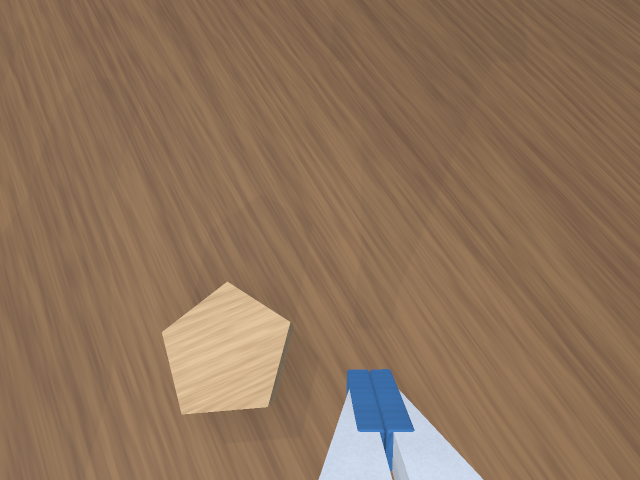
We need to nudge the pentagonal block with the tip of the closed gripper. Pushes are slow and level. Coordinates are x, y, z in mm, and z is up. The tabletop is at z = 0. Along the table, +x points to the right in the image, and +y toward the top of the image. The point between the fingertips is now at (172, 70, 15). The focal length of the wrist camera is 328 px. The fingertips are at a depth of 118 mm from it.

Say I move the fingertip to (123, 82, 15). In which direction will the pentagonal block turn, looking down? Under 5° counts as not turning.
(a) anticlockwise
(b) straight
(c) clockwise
b

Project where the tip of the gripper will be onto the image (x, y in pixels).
(234, 351)

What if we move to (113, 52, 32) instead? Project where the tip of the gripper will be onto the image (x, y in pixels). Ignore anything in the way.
(179, 459)

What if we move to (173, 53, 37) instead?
(388, 458)
